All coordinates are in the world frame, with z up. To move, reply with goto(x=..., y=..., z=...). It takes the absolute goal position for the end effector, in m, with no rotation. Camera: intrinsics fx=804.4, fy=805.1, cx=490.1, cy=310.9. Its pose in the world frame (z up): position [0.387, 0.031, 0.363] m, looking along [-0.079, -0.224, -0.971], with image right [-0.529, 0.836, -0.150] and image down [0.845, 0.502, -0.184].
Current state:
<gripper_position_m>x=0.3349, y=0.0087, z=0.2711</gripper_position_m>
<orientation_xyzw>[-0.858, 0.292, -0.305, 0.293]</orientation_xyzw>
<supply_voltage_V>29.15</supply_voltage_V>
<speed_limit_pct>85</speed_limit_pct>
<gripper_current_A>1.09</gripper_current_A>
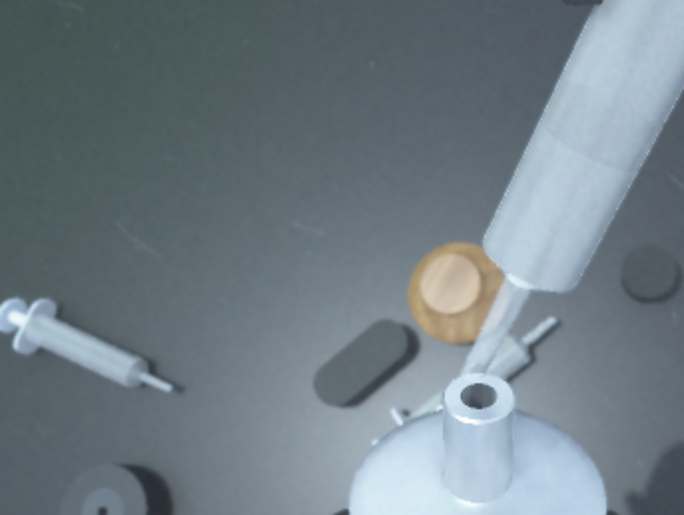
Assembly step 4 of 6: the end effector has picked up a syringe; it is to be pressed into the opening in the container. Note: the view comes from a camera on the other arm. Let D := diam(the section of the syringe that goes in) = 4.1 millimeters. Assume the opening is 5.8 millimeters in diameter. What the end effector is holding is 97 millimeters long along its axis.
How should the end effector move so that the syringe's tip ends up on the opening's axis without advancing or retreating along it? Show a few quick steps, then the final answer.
Now at x=0.3349, y=0.0087, z=0.2711
Move by x=-0.0008, y=0.0008, z=-0.0004
x: 0.3349 - 0.0008 = 0.3341
y: 0.0087 + 0.0008 = 0.0095
z: 0.2711 - 0.0004 = 0.2707
So: goto(x=0.3341, y=0.0095, z=0.2707)

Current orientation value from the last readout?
[-0.858, 0.292, -0.305, 0.293]
